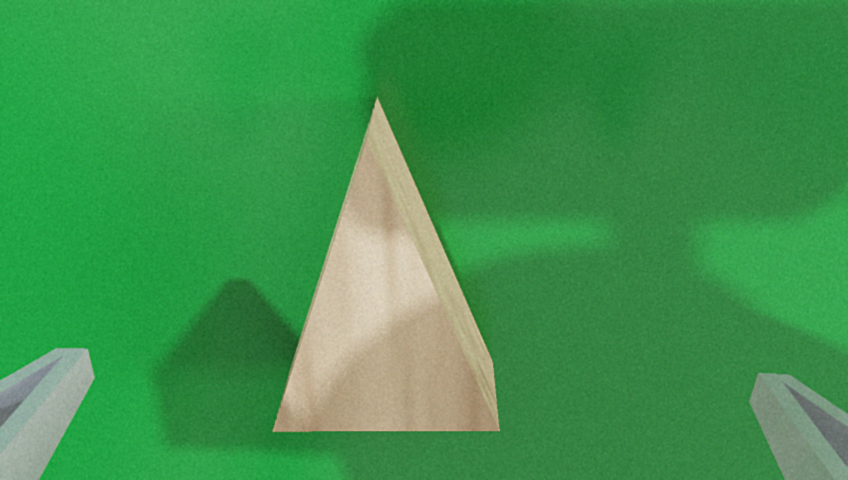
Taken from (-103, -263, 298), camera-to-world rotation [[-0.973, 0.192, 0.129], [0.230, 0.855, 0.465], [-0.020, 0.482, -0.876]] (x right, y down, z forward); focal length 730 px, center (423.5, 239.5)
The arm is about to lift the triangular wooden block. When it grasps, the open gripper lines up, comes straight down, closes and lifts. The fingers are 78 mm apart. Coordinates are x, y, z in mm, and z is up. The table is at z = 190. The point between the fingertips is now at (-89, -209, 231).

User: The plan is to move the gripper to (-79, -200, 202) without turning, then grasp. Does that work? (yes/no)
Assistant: yes

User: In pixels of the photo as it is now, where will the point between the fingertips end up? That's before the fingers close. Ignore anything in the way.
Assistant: (380, 316)

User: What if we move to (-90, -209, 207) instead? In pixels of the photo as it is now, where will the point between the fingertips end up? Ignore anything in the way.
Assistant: (431, 270)
